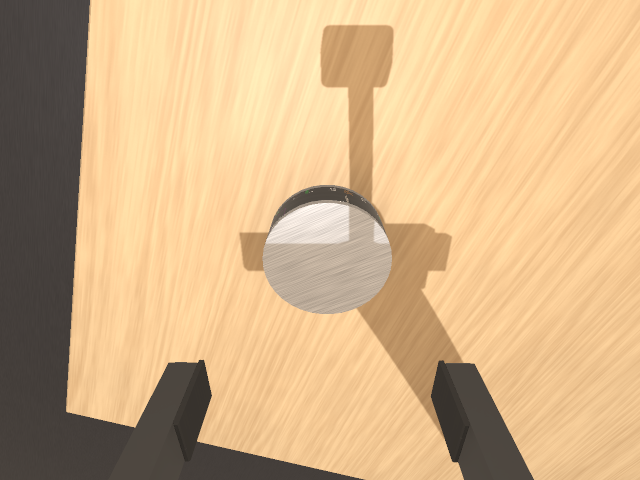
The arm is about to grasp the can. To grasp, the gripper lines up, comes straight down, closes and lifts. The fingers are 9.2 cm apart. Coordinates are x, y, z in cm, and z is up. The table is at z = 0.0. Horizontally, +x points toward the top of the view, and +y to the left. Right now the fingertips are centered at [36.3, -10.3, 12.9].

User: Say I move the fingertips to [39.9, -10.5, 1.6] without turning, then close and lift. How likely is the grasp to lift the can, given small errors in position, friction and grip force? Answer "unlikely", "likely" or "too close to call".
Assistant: unlikely
